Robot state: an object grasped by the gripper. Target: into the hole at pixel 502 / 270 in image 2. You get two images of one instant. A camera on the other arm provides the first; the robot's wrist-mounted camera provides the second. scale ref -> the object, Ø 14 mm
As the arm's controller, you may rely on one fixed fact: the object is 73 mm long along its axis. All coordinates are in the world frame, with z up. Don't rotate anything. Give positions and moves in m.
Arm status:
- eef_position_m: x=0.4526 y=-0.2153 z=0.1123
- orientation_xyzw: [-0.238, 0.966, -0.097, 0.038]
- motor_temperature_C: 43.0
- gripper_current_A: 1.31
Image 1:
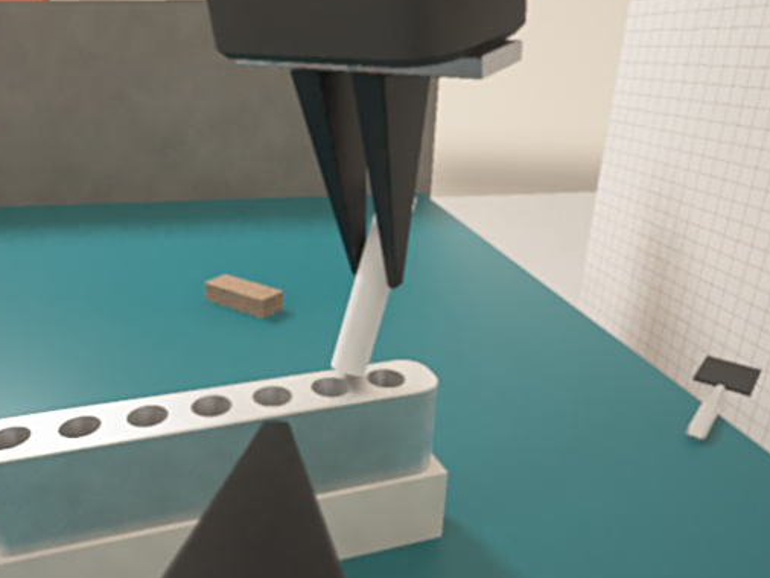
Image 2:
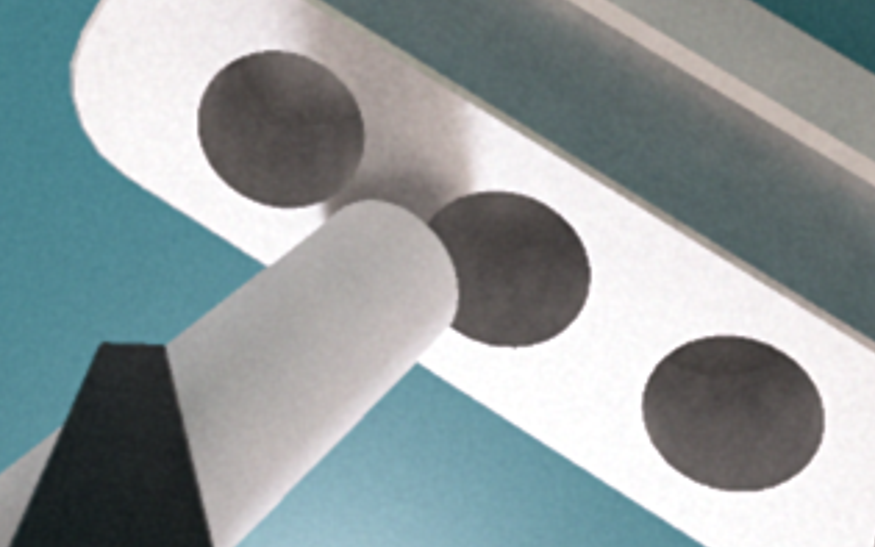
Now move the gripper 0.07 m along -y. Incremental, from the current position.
x=0.0000 y=-0.0700 z=0.0000
